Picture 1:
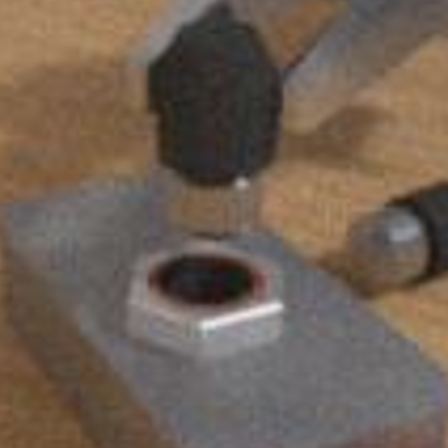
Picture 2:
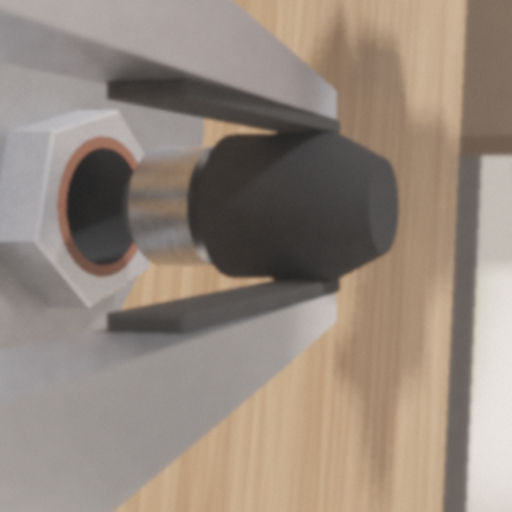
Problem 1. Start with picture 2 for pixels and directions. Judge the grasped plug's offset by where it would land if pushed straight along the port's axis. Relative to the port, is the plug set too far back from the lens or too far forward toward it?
Too far forward toward the lens, 3.9 mm.

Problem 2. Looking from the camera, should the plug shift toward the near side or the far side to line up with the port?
Far side

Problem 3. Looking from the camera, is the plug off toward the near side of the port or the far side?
Near side
